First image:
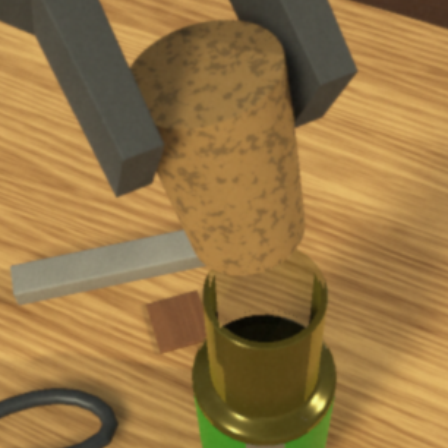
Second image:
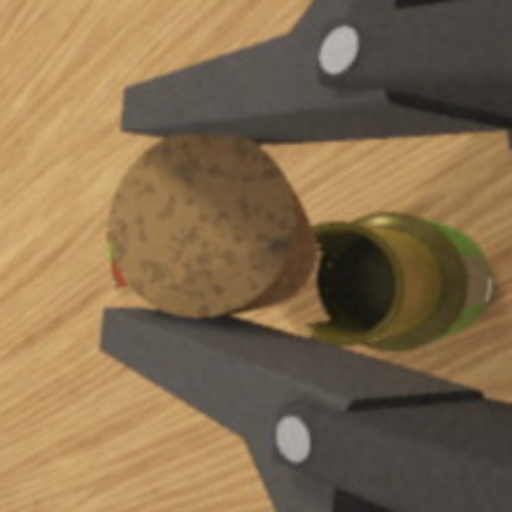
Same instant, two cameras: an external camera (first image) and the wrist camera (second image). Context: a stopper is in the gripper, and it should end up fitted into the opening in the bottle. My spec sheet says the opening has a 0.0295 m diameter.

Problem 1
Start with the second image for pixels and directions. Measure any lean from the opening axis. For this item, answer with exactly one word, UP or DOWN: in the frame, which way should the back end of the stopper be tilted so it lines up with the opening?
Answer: DOWN
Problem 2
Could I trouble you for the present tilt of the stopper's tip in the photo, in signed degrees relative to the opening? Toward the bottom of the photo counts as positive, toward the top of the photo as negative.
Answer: +4.3°
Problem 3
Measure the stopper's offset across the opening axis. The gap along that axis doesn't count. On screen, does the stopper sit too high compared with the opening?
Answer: Yes
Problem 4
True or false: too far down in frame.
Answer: False
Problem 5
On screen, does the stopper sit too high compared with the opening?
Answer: Yes
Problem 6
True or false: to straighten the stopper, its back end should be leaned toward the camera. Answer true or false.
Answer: false
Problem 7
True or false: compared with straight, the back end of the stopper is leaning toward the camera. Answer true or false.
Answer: true
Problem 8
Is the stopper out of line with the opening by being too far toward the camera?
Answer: No
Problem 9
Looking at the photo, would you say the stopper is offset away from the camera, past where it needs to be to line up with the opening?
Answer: Yes
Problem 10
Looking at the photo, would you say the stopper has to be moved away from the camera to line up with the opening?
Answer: No
